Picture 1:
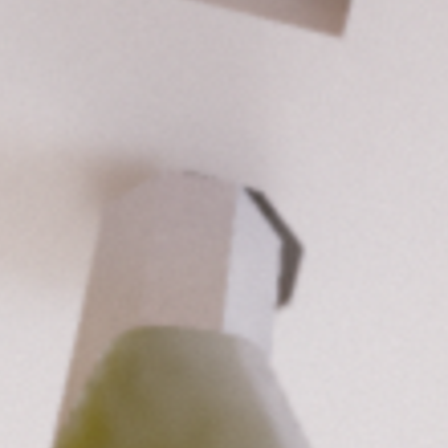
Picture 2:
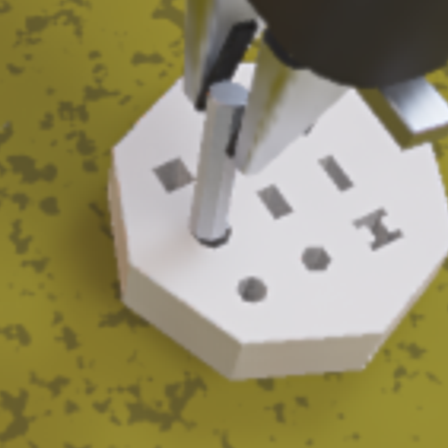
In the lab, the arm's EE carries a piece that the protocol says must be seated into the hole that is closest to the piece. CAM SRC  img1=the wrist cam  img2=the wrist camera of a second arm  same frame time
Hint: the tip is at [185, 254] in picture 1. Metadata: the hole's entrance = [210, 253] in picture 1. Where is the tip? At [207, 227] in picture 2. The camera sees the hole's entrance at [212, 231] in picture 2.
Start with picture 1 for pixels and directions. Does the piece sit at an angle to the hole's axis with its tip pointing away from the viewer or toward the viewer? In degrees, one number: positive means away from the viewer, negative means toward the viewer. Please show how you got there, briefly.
If it were straight, the piece would be seen about 42° from end-on
It's seen about 27° from end-on
Its tail end leans 42 - 27 = 15° toward the viewer, so its tip points away from the viewer
Answer: +15

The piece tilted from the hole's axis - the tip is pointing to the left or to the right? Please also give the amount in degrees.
6 deg left

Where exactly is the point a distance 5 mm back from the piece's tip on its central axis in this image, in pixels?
[178, 301]

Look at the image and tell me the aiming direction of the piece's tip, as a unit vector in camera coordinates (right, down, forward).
[0.11, -0.63, 0.77]

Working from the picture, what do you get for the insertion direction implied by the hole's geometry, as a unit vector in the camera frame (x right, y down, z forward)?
[0.27, -0.76, 0.59]

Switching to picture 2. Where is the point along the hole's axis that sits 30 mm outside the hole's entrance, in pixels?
[229, 164]

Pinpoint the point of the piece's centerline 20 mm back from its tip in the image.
[217, 166]

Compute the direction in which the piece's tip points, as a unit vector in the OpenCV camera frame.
[-0.02, 0.69, 0.72]

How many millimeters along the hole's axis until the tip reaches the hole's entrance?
1.4 mm

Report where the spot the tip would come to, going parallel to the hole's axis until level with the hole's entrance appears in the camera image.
[206, 230]

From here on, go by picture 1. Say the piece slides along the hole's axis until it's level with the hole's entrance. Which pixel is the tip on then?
[192, 237]
